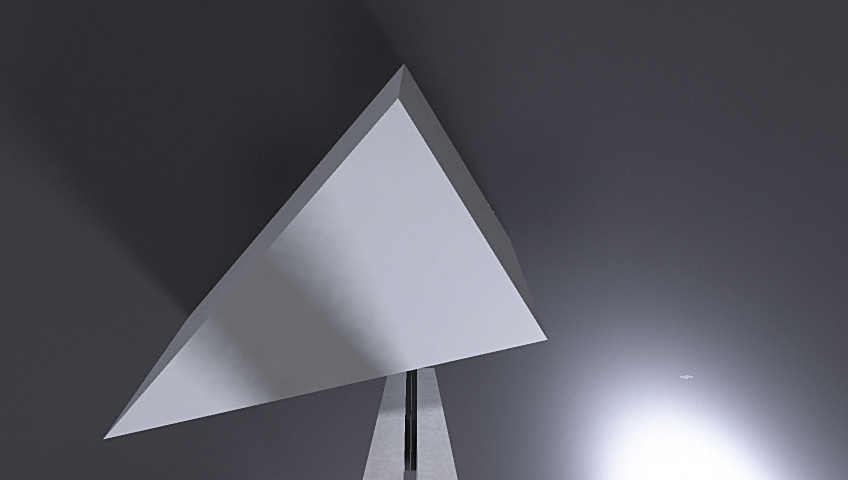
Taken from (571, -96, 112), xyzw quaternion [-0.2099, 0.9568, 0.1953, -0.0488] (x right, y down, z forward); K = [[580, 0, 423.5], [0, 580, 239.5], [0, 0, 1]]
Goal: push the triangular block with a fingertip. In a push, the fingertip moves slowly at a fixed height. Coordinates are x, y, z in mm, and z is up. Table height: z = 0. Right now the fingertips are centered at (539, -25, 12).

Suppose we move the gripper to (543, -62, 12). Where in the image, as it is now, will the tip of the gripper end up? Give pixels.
(473, 235)

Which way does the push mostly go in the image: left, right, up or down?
up

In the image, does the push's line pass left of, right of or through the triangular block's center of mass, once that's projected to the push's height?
Right of it

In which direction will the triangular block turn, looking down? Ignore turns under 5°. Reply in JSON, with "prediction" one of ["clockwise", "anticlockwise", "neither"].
{"prediction": "anticlockwise"}

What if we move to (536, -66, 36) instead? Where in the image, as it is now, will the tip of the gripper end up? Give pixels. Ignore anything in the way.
(544, 295)

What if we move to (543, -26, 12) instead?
(395, 379)
